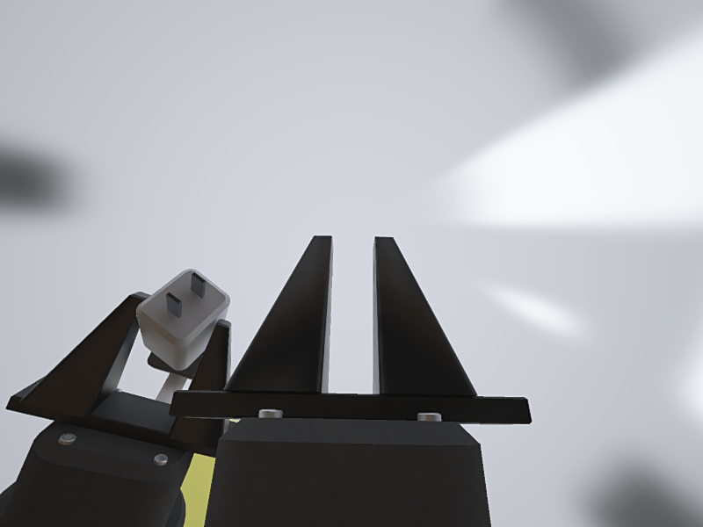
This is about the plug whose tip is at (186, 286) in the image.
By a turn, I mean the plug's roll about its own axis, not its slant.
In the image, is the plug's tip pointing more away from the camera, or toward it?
toward

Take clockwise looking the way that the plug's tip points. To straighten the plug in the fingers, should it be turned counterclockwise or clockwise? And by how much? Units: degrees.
21 degrees clockwise
